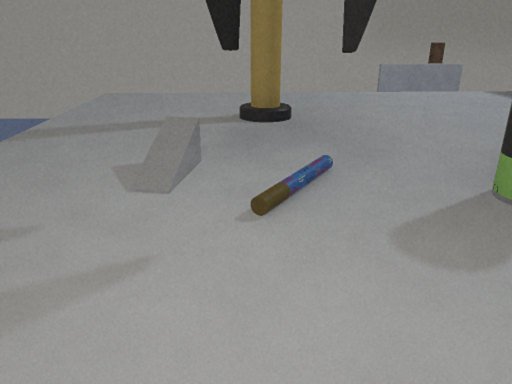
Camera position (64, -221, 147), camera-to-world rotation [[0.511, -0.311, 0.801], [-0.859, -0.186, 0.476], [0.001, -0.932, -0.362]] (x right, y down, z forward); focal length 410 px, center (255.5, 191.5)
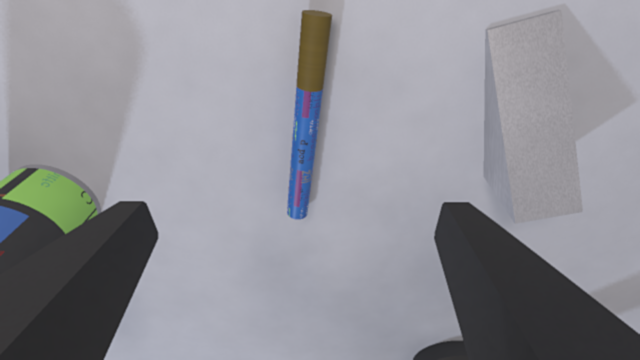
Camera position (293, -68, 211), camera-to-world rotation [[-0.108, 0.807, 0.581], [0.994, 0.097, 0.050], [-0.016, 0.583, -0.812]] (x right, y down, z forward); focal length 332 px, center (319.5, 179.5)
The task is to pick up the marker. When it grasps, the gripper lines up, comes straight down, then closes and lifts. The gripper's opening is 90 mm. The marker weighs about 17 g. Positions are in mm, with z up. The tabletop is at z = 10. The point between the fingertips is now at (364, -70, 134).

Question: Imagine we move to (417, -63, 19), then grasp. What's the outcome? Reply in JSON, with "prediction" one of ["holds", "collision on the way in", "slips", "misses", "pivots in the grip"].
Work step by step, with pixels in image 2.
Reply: Open fingertips: (248, 163) and (378, 163)
Their height above the table: 9 mm
Way in: clear.
The fingers overlap it by 7 mm from their tips.
Width at the pads: 16 mm
Once gripped, the pads press on it about 10° from head-on.
Weight: about 17 g
Center of mass: (305, 131), 25 mm horizontally from the middle of where it's gripped
The pads can hold that.
Answer: {"prediction": "holds"}
